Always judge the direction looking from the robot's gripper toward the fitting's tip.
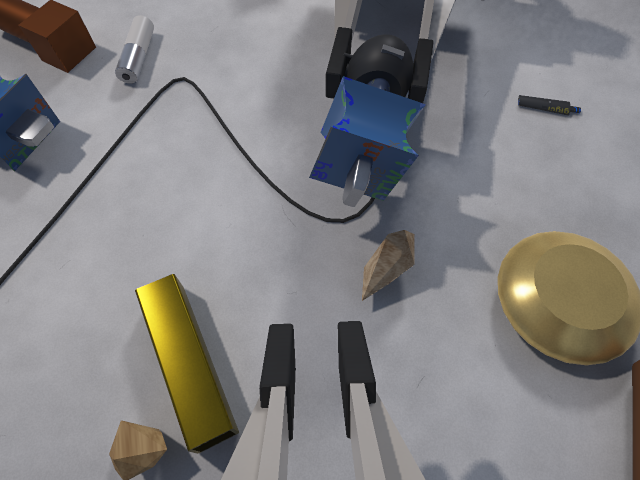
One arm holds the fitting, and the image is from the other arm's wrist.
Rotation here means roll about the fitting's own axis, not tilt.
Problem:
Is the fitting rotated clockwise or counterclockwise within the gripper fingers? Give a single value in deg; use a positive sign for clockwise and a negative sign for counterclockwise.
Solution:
-14
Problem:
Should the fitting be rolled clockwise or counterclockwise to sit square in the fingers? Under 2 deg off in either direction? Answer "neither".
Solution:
Clockwise
